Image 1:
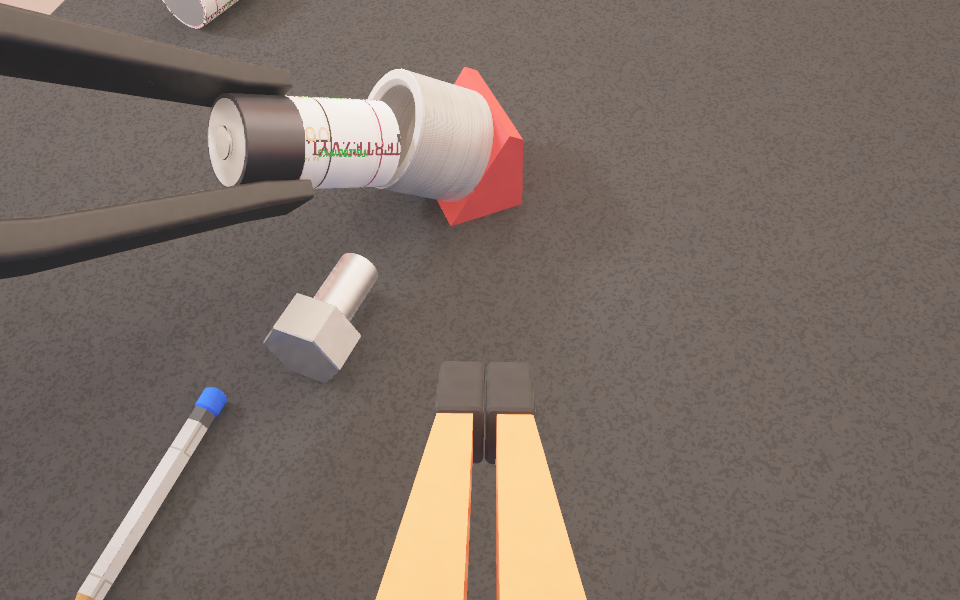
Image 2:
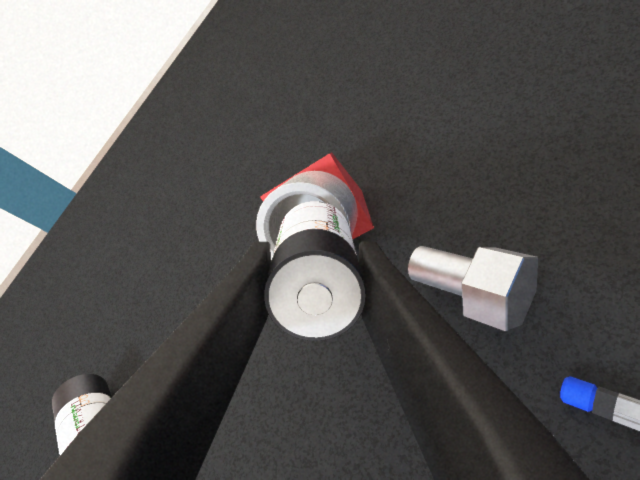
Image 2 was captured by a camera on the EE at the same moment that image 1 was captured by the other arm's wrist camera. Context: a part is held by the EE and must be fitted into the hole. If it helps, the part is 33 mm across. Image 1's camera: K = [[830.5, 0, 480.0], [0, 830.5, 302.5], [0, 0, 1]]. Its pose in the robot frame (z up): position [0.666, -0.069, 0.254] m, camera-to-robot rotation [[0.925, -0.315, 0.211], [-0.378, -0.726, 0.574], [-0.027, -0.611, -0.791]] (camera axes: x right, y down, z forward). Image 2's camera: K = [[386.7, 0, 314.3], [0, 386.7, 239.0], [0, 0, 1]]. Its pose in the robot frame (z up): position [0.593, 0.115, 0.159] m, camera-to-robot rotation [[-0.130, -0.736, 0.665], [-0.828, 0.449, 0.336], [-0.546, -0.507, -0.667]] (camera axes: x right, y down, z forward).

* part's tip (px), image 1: (376,143)
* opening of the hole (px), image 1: (387,128)
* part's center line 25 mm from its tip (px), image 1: (319,143)
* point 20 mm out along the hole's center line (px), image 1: (342,117)
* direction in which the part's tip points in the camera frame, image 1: [0.76, -0.12, 0.64]
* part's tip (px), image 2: (314,235)
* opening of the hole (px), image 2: (302,230)
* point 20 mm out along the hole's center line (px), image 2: (291,244)
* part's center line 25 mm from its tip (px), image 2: (314,255)
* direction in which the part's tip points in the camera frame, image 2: [0.00, -0.34, 0.94]
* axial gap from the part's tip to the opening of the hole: 0.50 cm
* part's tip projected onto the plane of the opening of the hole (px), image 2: (316,231)
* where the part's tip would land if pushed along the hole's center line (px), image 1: (387,146)
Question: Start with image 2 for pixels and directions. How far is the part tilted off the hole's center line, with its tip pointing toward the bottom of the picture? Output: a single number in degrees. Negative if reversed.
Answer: -1
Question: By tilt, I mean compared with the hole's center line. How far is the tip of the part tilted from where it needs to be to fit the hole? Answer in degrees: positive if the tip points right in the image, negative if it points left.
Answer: -11°
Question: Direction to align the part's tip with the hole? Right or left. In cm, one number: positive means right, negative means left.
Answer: -0.72
